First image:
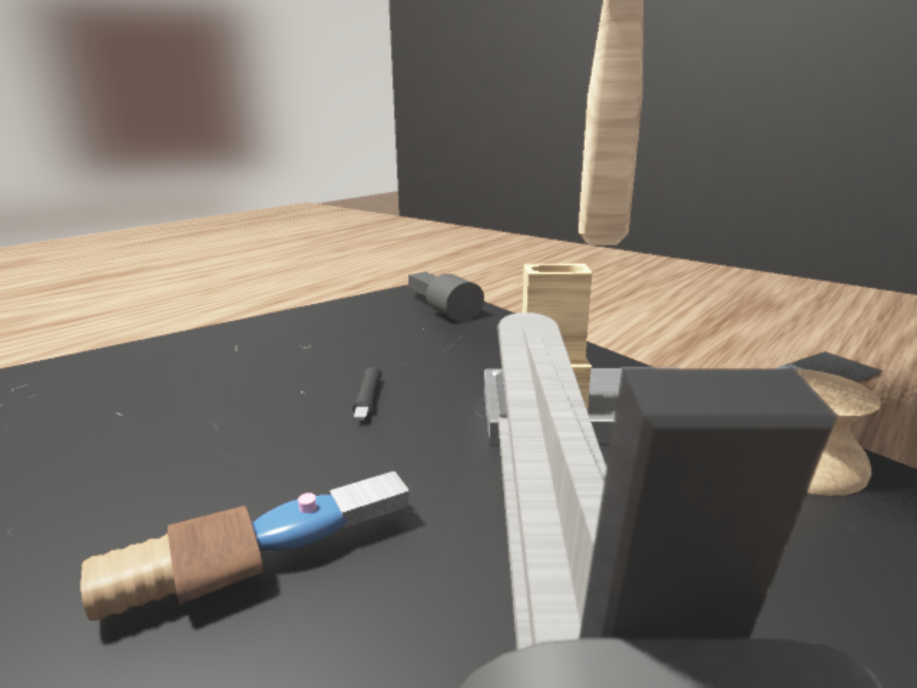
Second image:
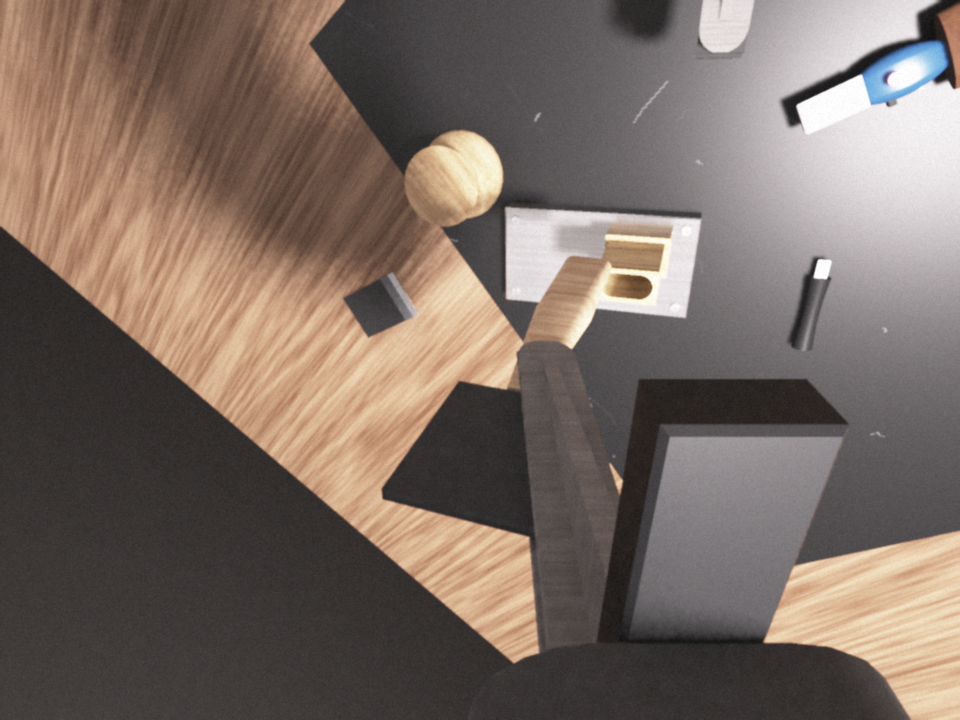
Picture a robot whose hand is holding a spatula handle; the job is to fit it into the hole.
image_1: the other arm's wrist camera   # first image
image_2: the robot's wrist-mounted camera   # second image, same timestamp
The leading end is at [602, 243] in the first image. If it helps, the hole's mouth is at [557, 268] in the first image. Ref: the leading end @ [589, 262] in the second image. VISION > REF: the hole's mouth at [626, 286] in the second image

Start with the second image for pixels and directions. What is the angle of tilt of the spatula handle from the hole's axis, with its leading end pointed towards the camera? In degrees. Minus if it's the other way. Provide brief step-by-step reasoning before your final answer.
If it were straight, the spatula handle would be seen about 21° from end-on
It's seen about 21° from end-on
Its back end leans 21 - 21 = 0°
Answer: 0

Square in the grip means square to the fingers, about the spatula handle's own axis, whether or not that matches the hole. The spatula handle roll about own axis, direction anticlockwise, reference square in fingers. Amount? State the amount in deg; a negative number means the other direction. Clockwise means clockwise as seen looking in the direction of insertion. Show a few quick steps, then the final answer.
Across its leading end, its midline runs from [575, 261] to [603, 264]
Square in the fingers, that would run from [575, 261] to [603, 264]
So it's rolled about 0°
Answer: 0

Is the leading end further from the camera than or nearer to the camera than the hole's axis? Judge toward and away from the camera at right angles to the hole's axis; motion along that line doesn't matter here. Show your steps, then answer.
The second image: leading end at [589, 262], hole at [626, 286]
The first image: leading end at [602, 243], hole at [557, 268]
Let g be the gap along the axis, d the offset away from the second image's camera, and s the offset to the right in the second image
s ≈ -15.7 mm
In the second image it looks -4.5 mm out along the axis: 0.37 g + 0.92 d + 0.09 s = -4.5
In the first image it looks 8.9 mm out along the axis: 0.97 g + 0.25 d + 0.03 s = 8.9
Solving: g = 11.7 mm, d = -8.1 mm
Answer: nearer
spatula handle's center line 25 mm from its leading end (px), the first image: [608, 167]
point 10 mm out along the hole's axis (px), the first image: [558, 241]
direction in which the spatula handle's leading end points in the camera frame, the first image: [0.01, 0.92, 0.39]
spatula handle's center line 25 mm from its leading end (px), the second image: [576, 288]
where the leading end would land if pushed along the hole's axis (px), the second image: [594, 252]
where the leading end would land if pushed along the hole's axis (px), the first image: [599, 277]

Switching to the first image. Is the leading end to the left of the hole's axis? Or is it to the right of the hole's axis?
right

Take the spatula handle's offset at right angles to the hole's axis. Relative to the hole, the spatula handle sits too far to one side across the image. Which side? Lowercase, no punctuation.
right

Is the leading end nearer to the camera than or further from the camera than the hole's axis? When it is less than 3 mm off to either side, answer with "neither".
nearer
